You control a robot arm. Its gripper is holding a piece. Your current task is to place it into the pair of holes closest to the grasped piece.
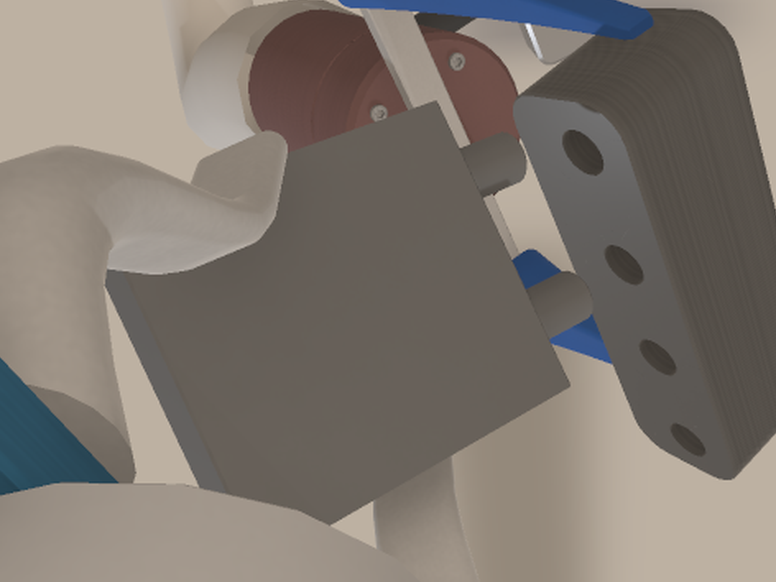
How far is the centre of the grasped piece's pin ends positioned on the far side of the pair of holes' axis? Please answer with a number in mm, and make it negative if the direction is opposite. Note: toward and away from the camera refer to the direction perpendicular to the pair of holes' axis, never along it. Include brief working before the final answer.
Tip at (544, 225), pair of holes at (603, 211)
Gap along the axis ≈ 14.0 mm
Pushed straight in, it lands at (601, 175)
Its miss has a component of 22.3 px toward the camera
Scale that way ≈ 3.1 px/mm
Offset = 22.3 / 3.1 = 7.2 mm
Answer: -7.2

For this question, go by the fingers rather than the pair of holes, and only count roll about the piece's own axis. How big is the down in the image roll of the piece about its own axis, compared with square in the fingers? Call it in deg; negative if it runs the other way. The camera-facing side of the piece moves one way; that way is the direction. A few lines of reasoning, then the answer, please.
Across its tip, its midline runs from (500, 133) to (587, 317)
Square in the fingers, that would run from (531, 127) to (555, 314)
So it's rolled about 29° up in the image
Answer: -29

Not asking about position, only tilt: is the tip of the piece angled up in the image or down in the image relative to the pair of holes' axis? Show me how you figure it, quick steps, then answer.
Tip at (544, 225)
50 mm back along its center line: (270, 351)
If it were straight, that would be at (307, 429)
The difference has a component of 79.3 px up in the image
At about 7.08 px/mm, that's 79.3 / 7.08 = 11.2 mm
Its rear end leans asin(11.2 / 50) = 13° that way, so its tip points down in the image
Answer: down

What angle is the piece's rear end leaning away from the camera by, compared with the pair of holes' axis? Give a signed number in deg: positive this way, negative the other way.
-10

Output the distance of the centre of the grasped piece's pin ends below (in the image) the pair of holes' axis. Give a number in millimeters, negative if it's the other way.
-4.8

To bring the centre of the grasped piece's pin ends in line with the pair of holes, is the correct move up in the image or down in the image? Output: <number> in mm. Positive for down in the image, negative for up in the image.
+4.8

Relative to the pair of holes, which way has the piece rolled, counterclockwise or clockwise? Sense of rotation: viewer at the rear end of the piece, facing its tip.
counterclockwise

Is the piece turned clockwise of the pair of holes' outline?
No.

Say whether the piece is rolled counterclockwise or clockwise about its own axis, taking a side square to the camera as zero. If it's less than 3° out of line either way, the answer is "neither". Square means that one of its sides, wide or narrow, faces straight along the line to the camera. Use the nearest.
neither

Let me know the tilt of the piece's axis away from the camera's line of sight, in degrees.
55°

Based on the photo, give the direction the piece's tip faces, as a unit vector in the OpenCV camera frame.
[0.81, -0.38, 0.44]
